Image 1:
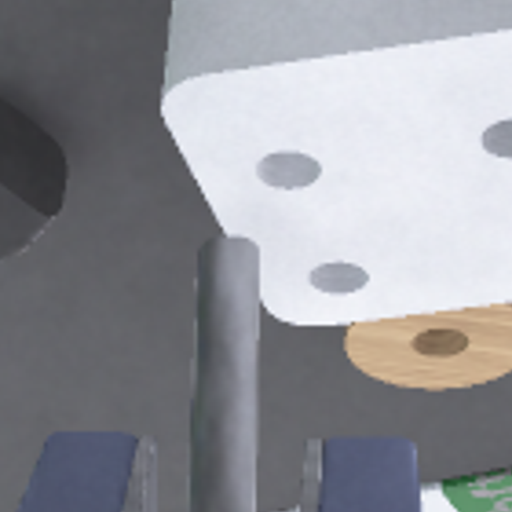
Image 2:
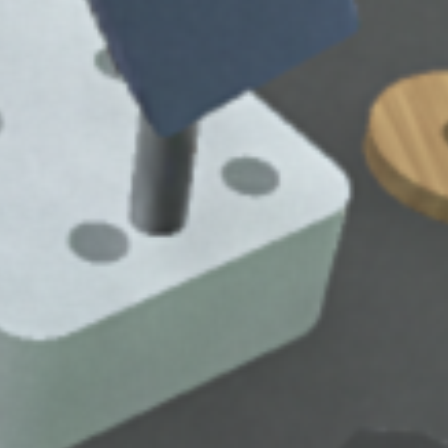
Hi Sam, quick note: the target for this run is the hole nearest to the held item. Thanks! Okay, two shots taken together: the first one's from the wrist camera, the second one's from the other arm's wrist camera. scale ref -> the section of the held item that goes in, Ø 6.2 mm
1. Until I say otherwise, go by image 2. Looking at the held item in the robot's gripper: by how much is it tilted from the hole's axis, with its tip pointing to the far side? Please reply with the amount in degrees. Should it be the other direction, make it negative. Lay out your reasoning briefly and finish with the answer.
If it were straight, the held item would be seen about 49° from end-on
It's seen about 50° from end-on
Its rear end leans 50 - 49 = 1° to the far side, so its tip points to the near side
=> -1
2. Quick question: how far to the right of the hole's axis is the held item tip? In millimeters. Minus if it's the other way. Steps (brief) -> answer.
Tip at (157, 217), hole at (98, 242)
Gap along the axis ≈ 7.6 mm
Pushed straight in, it lands at (148, 271)
Its miss has a component of 53.8 px right
Scale that way ≈ 9.39 px/mm
Offset = 53.8 / 9.39 = 5.7 mm
=> 5.7
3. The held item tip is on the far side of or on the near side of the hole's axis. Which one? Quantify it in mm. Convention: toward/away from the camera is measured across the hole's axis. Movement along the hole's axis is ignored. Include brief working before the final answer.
Image 2: tip at (157, 217), hole at (98, 242)
Image 1: tip at (229, 252), hole at (288, 170)
Let g be the gap along the axis, d the offset away from image 2's camera, and s the offset to the right in image 2
s ≈ 5.7 mm
In image 2 it looks 3.5 mm out along the axis: 0.74 g + 0.67 d - 0.01 s = 3.5
In image 1 it looks -5.5 mm across the axis (right is positive): 0.88 d - 0.47 s = -5.5
Solving: g = 7.7 mm, d = -3.2 mm
=> 3.2 mm to the near side
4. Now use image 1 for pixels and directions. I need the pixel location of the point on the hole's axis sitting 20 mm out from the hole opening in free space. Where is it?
(280, 347)
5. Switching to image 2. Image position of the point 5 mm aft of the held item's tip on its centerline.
(162, 180)
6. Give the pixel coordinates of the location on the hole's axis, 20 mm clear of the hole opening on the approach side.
(121, 96)
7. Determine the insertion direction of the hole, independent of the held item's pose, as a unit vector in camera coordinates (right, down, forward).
[-0.05, 0.73, 0.68]
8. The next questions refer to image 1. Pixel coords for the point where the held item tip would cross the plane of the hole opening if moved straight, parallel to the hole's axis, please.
(233, 188)
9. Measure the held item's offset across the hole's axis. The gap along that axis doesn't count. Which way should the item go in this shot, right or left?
It should go right.
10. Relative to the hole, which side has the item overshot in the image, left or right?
Left
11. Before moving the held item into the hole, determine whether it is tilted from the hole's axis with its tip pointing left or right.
Left
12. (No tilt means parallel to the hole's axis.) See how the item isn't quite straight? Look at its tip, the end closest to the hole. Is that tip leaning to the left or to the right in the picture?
Left
